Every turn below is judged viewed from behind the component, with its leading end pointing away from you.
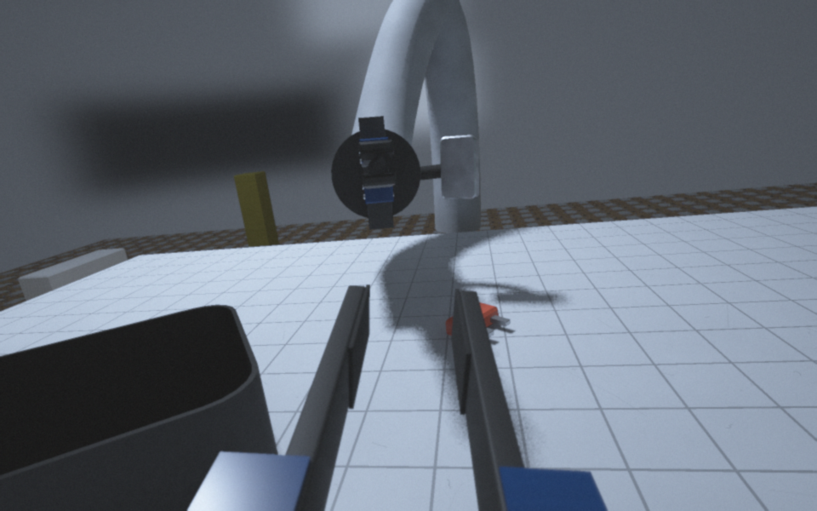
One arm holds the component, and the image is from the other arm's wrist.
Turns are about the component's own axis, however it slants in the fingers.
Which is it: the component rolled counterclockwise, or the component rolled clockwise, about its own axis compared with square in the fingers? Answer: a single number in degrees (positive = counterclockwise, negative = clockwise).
-29
